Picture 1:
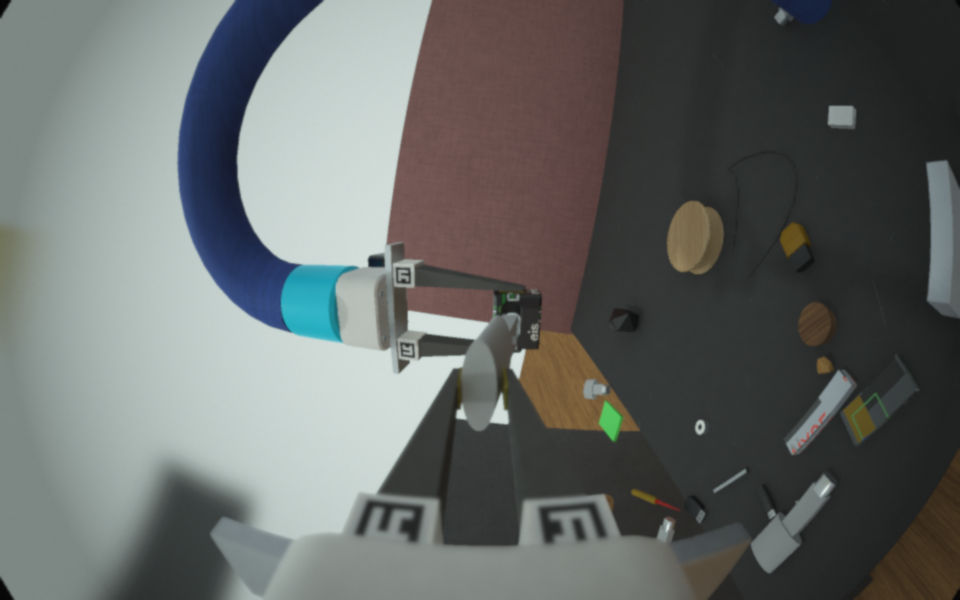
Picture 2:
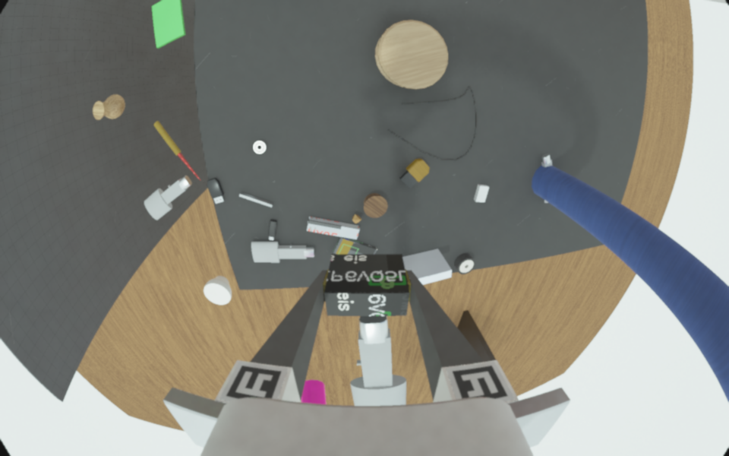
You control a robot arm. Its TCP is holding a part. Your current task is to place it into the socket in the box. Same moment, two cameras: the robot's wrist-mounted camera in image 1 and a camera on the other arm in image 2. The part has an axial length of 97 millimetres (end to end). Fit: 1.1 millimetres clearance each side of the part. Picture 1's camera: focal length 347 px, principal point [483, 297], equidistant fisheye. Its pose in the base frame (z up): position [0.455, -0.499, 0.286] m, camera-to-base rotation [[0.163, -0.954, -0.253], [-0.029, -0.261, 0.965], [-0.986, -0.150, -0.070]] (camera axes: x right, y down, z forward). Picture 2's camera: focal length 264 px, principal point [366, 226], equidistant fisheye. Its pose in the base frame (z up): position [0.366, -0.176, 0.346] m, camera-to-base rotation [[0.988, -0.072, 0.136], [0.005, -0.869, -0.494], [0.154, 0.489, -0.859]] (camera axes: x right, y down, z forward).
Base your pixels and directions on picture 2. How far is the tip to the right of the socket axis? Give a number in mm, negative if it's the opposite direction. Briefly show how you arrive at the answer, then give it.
Tip at [372, 318], socket at [377, 302]
Gap along the axis ≈ 12.6 mm
Pushed straight in, it lands at [373, 302]
Its miss has a component of 4.5 px to the left
Scale that way ≈ 1.88 px/mm
Offset = 4.5 / 1.88 = 2.4 mm
Final answer: -2.4
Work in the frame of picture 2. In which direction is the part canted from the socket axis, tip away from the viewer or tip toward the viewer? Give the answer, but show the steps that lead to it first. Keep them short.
Tip at [372, 318]
50 mm back along its center line: [377, 376]
If it were straight, that would be at [371, 364]
The difference has a component of 12.3 px toward the viewer
At about 1.2 px/mm, that's 12.3 / 1.2 = 10.3 mm
Its back end leans asin(10.3 / 50) = 12° that way, so its tip points away from the viewer
Final answer: Away
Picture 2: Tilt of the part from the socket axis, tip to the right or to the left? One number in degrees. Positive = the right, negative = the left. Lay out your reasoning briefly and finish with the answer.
Tip at [372, 318]
50 mm back along its center line: [377, 376]
If it were straight, that would be at [371, 364]
The difference has a component of 6.3 px to the right
At about 1.47 px/mm, that's 6.3 / 1.47 = 4.3 mm
Its back end leans asin(4.3 / 50) = 5° that way, so its tip points to the left
Final answer: -5
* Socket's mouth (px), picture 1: [511, 315]
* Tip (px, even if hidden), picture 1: [512, 324]
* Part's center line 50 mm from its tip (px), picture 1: [499, 349]
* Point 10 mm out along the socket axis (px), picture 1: [512, 320]
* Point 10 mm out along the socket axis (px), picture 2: [377, 314]
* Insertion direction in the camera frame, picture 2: [0.00, -0.88, -0.47]
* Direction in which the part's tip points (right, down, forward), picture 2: [-0.08, -0.96, -0.27]
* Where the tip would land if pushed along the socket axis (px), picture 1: [510, 318]
